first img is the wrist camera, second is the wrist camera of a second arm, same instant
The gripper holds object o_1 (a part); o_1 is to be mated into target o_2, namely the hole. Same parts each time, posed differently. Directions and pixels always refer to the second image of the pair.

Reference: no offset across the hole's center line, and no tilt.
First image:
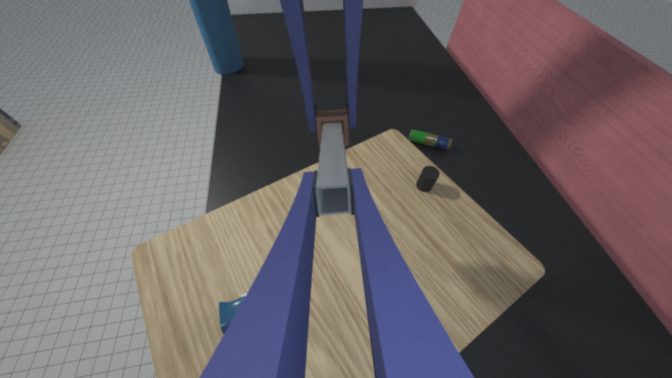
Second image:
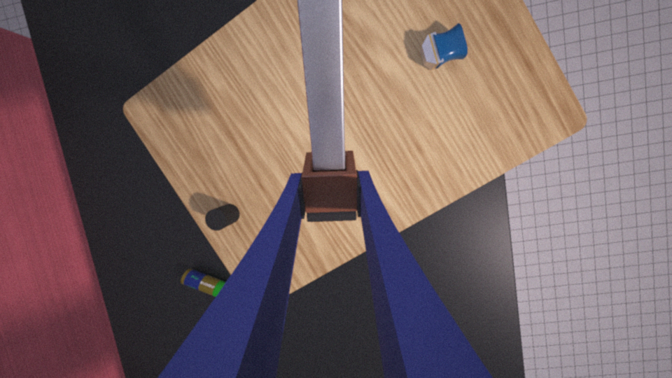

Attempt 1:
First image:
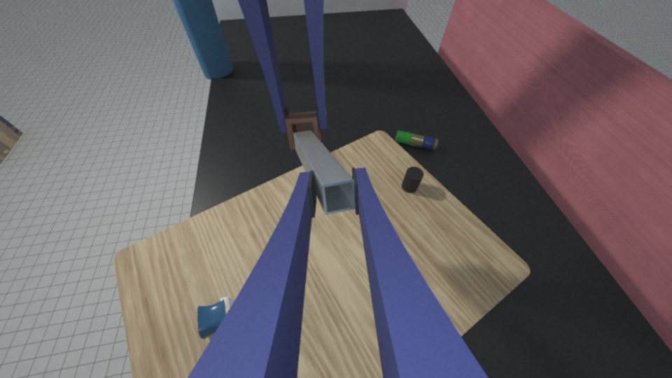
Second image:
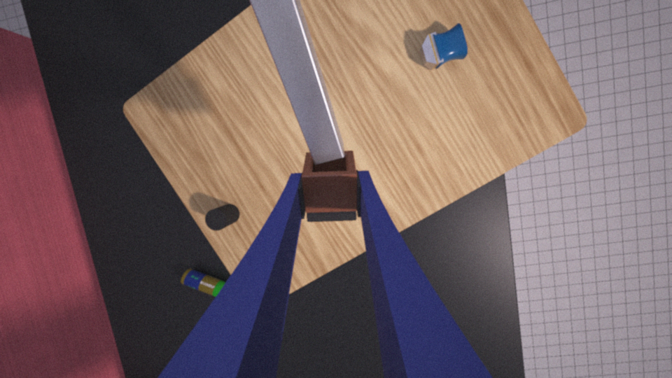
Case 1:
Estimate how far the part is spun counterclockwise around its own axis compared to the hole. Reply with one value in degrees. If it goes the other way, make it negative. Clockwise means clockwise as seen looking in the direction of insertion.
-1
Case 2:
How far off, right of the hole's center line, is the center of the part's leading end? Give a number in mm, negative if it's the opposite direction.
0.3
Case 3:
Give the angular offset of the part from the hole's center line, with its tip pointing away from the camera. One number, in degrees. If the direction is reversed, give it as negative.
2
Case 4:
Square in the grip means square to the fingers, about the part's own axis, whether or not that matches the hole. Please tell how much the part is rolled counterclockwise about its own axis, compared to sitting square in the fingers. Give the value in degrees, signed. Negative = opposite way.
0
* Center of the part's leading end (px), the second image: [329, 153]
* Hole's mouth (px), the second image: [329, 162]
